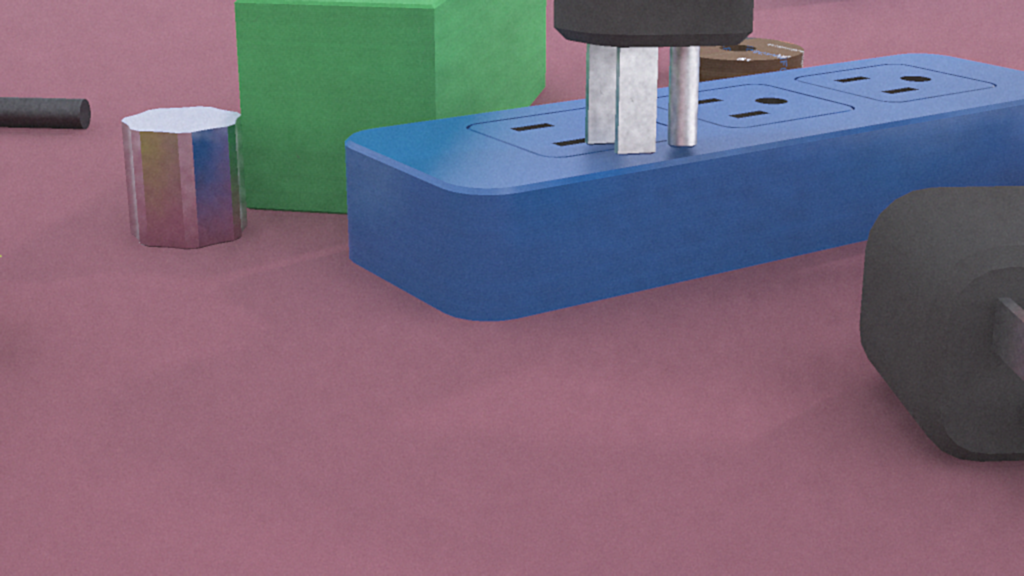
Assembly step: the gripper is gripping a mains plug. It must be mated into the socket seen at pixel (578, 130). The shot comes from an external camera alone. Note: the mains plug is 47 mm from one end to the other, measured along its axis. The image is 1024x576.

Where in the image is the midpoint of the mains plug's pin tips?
(648, 148)
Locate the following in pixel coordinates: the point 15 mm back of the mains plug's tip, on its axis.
(650, 54)
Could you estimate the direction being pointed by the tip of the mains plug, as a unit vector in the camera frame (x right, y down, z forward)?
[-0.01, 0.98, 0.22]
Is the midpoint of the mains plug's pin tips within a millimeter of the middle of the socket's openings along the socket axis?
yes
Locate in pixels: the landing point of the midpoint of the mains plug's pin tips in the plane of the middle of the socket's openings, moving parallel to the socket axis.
(648, 152)
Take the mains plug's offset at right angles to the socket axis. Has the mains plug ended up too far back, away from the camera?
No
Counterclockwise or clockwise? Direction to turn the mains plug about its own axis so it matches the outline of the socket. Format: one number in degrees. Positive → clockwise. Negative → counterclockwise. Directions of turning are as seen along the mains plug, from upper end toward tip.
-14
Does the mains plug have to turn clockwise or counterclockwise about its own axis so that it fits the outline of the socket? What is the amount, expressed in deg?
counterclockwise, 14 degrees
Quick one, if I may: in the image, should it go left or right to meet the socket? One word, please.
left
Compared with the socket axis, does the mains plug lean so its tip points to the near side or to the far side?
near side
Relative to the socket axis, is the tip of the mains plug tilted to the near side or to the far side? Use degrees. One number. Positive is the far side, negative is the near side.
-6
